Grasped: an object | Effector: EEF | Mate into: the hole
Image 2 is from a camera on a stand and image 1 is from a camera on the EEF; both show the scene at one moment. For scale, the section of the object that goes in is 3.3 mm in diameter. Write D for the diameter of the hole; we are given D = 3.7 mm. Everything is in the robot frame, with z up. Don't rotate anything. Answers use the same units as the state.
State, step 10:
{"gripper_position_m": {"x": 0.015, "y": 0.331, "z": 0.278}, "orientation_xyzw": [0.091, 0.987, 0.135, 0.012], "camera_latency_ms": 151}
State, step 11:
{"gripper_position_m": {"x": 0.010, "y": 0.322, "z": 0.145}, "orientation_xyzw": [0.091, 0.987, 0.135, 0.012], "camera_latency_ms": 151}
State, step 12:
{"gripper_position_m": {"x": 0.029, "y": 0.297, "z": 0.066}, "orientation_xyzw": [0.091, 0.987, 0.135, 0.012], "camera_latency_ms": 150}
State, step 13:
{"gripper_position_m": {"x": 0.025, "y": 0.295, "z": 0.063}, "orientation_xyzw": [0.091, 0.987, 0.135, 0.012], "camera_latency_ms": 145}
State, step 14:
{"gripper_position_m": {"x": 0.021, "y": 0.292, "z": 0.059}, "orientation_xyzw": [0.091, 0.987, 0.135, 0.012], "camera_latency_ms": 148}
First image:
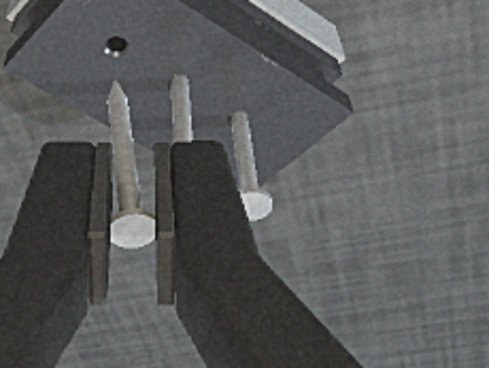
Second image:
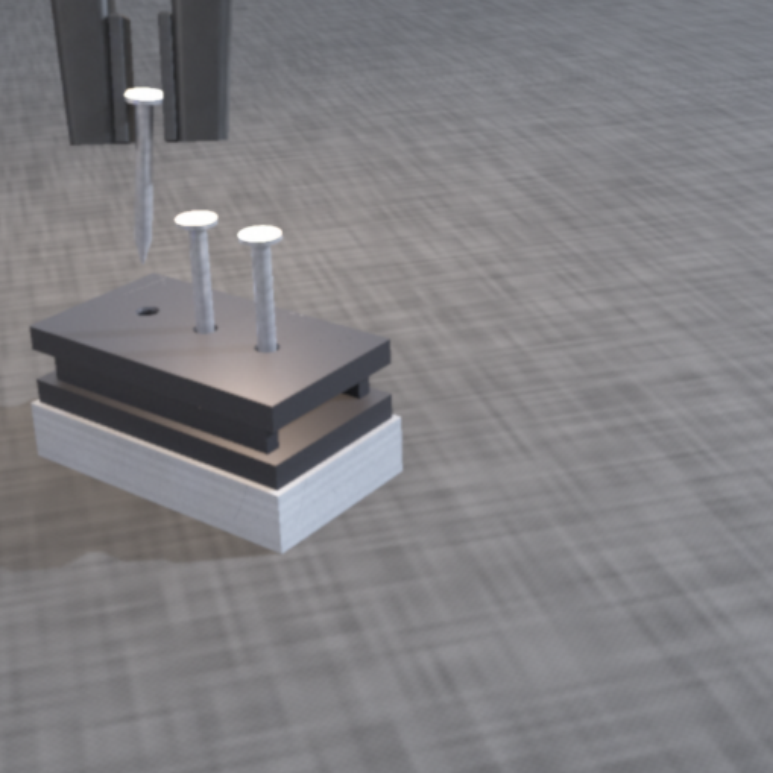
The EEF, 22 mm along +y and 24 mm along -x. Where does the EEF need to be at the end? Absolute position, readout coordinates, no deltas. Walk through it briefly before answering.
Now at {"x": 0.021, "y": 0.292, "z": 0.059}
Move by {"x": -0.024, "y": 0.022, "z": 0.000}
x: 0.021 - 0.024 = -0.003
y: 0.292 + 0.022 = 0.314
z: 0.059 + 0.000 = 0.059
So: {"x": -0.003, "y": 0.314, "z": 0.059}
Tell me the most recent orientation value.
[0.091, 0.987, 0.135, 0.012]
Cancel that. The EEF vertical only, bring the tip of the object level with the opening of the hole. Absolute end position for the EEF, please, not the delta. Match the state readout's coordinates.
{"x": 0.021, "y": 0.292, "z": 0.049}
